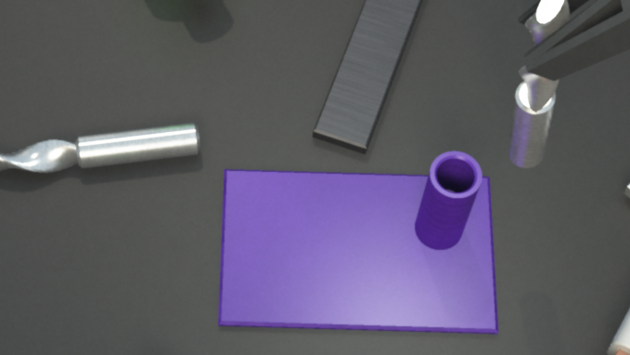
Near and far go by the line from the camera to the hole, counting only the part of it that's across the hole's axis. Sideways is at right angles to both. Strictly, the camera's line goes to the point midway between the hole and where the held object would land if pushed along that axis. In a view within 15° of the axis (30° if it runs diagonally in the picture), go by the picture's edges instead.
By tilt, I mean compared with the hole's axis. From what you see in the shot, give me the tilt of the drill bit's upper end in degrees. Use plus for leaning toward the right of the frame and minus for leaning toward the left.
-5°
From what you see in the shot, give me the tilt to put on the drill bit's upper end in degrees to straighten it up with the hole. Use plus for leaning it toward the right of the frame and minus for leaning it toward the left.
5°
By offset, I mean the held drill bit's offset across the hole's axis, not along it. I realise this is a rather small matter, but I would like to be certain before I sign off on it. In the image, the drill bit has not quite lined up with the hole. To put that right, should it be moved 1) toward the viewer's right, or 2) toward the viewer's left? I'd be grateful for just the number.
2
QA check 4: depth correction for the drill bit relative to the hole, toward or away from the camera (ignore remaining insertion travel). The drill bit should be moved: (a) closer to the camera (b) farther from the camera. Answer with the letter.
a
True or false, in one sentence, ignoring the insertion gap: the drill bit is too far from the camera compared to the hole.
True, it is too far from the camera.
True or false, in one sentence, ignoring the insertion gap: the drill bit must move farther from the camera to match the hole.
False, it must not move farther from the camera.
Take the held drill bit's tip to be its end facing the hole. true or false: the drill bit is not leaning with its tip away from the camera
false
